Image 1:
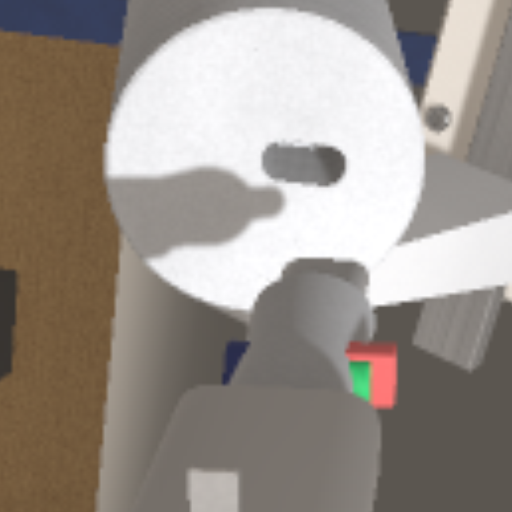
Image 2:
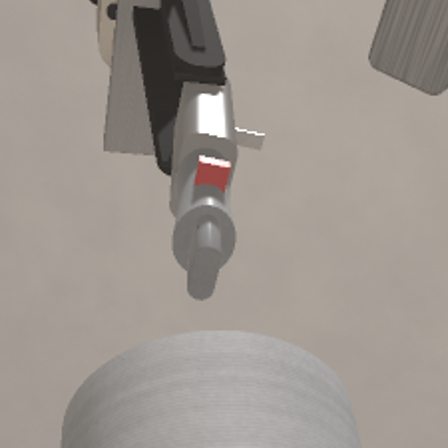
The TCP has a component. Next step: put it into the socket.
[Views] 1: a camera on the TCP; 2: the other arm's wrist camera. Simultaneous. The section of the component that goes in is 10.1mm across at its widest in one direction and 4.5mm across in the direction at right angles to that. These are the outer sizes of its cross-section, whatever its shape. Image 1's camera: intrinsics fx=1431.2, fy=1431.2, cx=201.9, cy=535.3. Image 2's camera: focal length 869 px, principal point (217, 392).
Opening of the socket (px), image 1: (303, 164)
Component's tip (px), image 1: (325, 276)
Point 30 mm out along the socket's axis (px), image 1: (315, 274)
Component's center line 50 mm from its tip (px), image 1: (259, 501)
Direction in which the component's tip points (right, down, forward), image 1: [0.19, -0.54, 0.82]
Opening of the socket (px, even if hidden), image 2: (222, 411)
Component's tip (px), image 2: (204, 274)
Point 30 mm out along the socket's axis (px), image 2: (208, 276)
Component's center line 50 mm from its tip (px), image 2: (202, 160)
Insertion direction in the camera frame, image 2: [0.07, 0.73, -0.68]
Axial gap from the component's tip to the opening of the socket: 28.7 mm
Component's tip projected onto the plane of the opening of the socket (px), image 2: (217, 405)
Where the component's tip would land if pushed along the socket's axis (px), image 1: (313, 171)

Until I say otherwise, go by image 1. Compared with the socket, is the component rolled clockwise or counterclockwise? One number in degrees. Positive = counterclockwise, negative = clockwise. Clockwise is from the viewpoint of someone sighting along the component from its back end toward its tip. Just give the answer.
+10

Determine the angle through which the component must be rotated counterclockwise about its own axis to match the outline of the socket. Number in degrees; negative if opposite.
-10

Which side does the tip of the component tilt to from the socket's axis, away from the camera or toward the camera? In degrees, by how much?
Away, 7°

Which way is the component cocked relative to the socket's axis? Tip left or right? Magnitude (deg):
Right, 9°

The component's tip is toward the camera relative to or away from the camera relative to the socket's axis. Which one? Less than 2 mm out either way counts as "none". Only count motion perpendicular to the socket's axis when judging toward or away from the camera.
none

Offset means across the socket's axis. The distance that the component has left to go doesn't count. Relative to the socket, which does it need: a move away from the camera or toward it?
toward

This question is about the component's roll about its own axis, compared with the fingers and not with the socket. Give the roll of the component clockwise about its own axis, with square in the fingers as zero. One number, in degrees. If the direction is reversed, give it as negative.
-2

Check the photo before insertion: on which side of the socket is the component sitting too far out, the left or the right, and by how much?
The right, 1.1 mm

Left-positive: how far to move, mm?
1.1 mm
